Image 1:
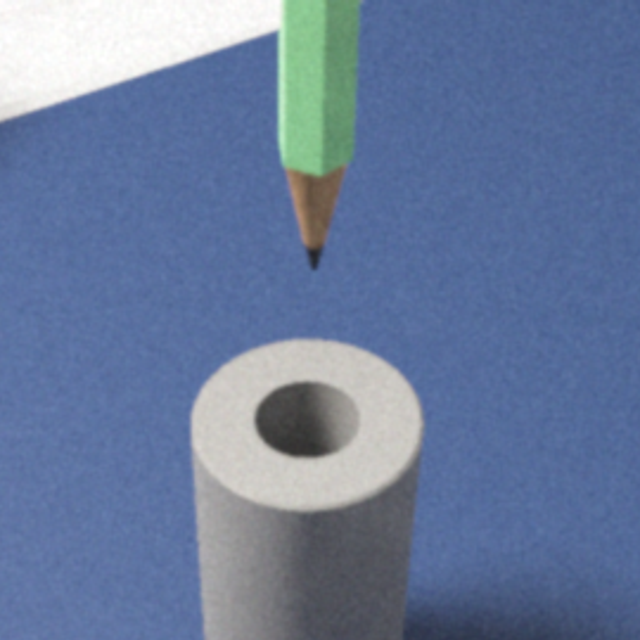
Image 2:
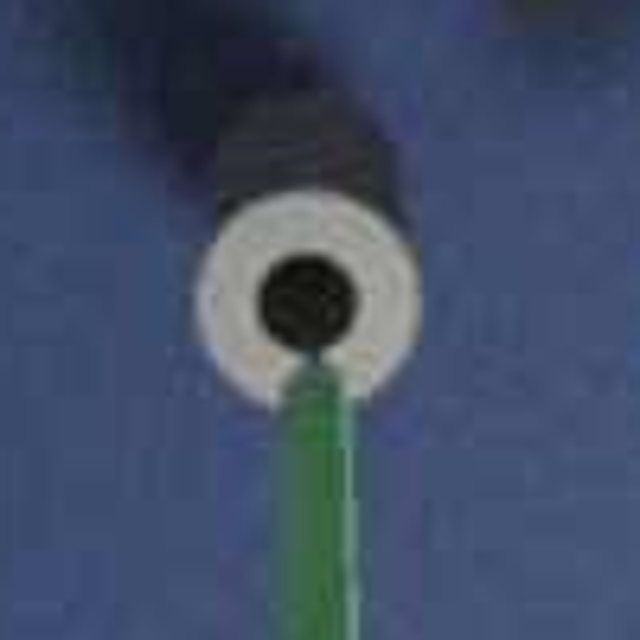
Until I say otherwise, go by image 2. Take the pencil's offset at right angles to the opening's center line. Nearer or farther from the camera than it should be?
nearer

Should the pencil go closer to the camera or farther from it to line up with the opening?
Farther

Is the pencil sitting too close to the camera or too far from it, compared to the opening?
Too close

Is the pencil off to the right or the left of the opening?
It's off to the right.

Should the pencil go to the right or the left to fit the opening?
It should go to the left.

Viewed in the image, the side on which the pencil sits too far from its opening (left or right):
Right
